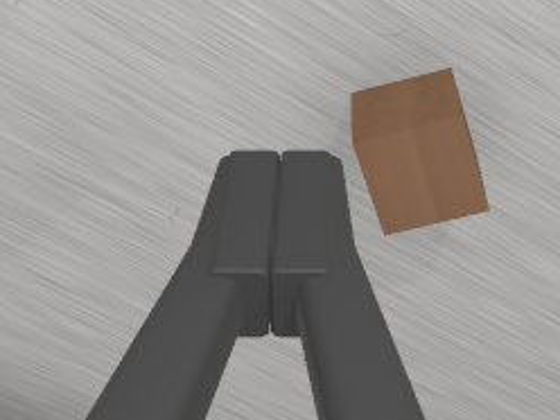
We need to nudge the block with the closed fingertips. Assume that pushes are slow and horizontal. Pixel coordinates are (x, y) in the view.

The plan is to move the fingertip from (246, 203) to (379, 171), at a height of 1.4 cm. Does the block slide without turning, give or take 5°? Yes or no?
Yes

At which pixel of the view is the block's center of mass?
(418, 150)
